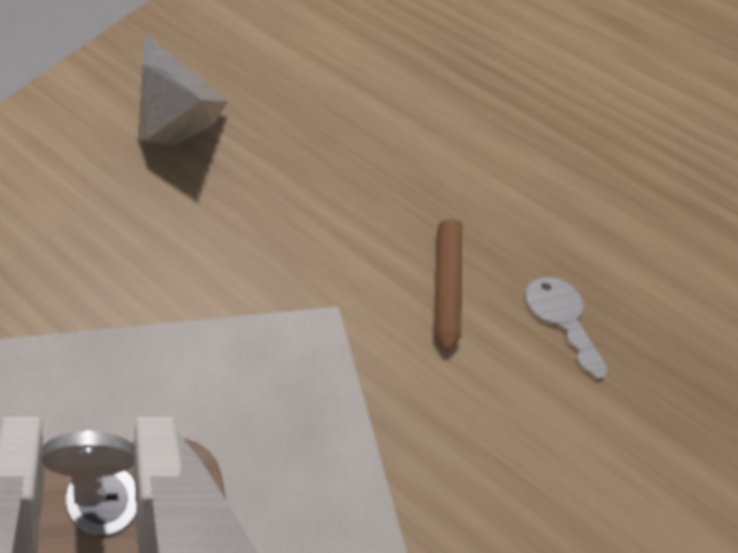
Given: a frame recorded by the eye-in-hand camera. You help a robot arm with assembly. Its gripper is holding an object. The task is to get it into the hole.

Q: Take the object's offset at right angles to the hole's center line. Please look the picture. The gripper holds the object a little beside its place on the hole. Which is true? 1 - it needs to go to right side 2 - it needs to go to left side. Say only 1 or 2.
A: 1
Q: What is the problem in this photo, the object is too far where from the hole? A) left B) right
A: A
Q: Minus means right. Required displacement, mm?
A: -3.6 mm
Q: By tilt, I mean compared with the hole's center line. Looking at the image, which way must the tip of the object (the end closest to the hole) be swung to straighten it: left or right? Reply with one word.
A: right
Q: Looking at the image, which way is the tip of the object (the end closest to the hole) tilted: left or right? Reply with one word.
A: left
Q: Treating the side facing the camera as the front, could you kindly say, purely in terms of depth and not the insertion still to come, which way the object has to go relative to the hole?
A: Toward the back
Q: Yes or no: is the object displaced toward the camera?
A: Yes
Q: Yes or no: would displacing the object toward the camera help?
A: No
